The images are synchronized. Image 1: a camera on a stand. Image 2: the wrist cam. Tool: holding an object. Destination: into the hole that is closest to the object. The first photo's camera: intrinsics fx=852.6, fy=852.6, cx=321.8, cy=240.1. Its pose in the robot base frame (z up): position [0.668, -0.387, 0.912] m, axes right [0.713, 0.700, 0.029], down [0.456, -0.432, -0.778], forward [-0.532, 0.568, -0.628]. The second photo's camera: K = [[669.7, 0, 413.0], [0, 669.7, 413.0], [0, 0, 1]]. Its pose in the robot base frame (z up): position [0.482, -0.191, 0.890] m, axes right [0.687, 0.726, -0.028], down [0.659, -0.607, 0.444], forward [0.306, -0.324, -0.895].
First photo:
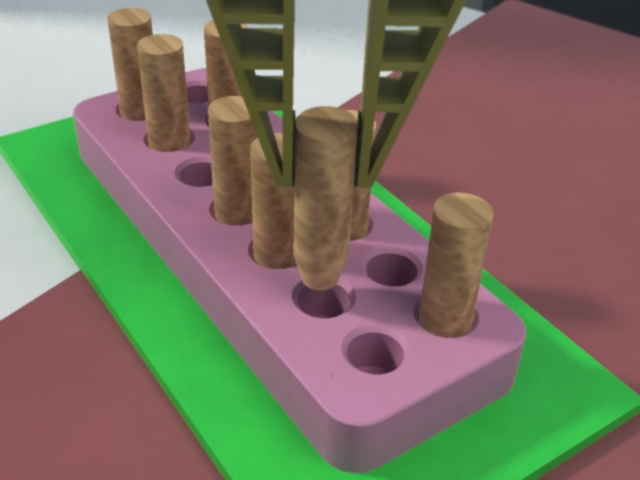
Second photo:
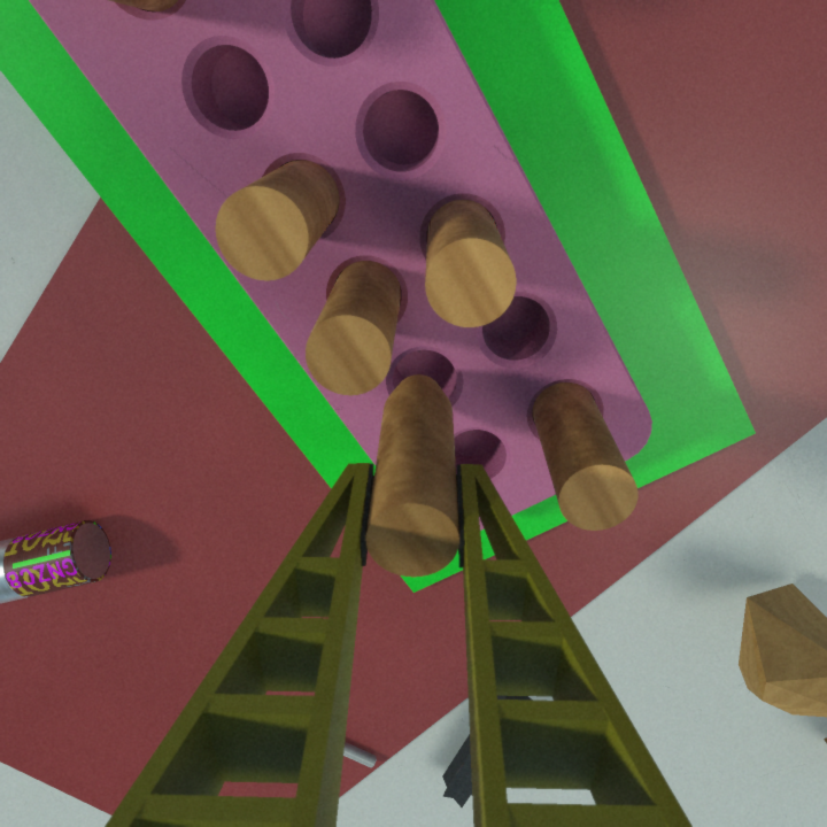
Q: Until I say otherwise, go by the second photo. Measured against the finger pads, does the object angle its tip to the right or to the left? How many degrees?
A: 0 degrees
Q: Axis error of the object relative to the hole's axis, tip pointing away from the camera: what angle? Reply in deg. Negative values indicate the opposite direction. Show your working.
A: Tip at (418, 394)
50 mm back along its center line: (413, 516)
If it were straight, that would be at (413, 507)
The difference has a component of 9.6 px further from the camera
At about 4.43 px/mm, that's 9.6 / 4.43 = 2.2 mm
Its back end leans asin(2.2 / 50) = 3° that way, so its tip points nearer to the camera
Answer: -3
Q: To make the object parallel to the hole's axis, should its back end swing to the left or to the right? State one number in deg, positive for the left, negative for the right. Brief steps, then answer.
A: Tip at (418, 394)
50 mm back along its center line: (413, 516)
If it were straight, that would be at (413, 507)
The difference has a component of 0.8 px to the right
At about 5.34 px/mm, that's 0.8 / 5.34 = 0.1 mm
Its back end leans asin(0.1 / 50) = 0° that way
Answer: 0
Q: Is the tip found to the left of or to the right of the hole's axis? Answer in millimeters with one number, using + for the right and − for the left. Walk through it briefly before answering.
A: Tip at (418, 394), hole at (424, 382)
Gap along the axis ≈ 7.7 mm
Pushed straight in, it lands at (419, 382)
Its miss has a component of 5.2 px to the left
Scale that way ≈ 3.79 px/mm
Offset = 5.2 / 3.79 = 1.4 mm
Answer: -1.4
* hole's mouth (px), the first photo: (323, 296)
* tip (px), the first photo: (320, 277)
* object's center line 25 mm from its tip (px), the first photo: (322, 215)
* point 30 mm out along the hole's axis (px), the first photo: (326, 221)
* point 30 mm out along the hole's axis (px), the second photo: (422, 436)
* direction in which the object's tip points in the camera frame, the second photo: [0.03, -0.48, 0.88]
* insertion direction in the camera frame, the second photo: [0.03, -0.44, 0.90]
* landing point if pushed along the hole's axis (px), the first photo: (319, 296)
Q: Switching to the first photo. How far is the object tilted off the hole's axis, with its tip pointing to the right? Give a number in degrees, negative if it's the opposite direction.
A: 0
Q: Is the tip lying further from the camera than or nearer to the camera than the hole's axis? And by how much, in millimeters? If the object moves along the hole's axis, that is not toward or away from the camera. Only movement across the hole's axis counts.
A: 0.1 mm nearer
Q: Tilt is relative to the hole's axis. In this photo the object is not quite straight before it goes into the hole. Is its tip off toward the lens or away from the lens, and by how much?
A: Away from the lens, 2°
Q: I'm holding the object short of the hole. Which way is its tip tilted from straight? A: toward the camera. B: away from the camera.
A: B
